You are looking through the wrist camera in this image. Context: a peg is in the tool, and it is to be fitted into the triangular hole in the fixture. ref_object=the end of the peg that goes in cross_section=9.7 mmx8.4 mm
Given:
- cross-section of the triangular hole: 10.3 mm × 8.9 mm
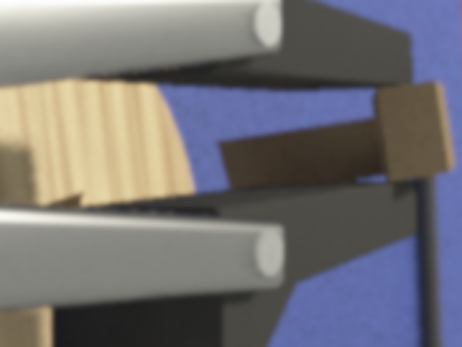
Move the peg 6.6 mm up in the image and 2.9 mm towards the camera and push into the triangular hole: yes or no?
No. That move goes the wrong way. Swing the peg's rear end 6° down in the image and 16° towards the camera, pivoting on its tip. Turn it 8° counterclockwise, as seen from its rear end. Move the peg 6.6 mm down in the image and 2.9 mm towards the camera. Then push it straight in.
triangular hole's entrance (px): x=63, y=219
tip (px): x=226, y=161
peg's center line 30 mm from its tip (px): x=440, y=127
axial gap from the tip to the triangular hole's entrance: 22.7 mm
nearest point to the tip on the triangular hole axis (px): x=217, y=210
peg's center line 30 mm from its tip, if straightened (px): x=434, y=147
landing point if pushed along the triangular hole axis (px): x=76, y=171
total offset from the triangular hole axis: 7.2 mm
